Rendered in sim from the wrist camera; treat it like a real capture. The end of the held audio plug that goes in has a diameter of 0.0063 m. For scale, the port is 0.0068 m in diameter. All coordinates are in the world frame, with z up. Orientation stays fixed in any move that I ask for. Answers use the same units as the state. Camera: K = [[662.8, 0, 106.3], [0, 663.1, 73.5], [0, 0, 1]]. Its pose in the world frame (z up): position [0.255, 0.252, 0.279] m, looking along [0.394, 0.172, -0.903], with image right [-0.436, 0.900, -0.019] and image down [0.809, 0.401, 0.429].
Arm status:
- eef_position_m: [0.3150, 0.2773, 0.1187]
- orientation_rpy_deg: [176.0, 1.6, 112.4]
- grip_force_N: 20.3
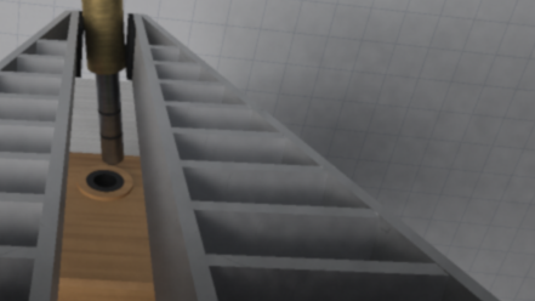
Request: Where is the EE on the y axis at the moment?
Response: 0.2773 m

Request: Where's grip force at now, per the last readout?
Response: 20.3 N

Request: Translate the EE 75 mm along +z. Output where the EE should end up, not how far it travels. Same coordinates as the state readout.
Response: [0.3150, 0.2773, 0.1937]

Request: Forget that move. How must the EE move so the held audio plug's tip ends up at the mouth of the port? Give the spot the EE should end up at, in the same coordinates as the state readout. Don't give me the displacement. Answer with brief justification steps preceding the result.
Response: Now at [0.3150, 0.2773, 0.1187]
Move by [0.0071, 0.0009, 0.0000]
x: 0.3150 + 0.0071 = 0.3221
y: 0.2773 + 0.0009 = 0.2782
z: 0.1187 + 0.0000 = 0.1187
Final answer: [0.3221, 0.2782, 0.1187]
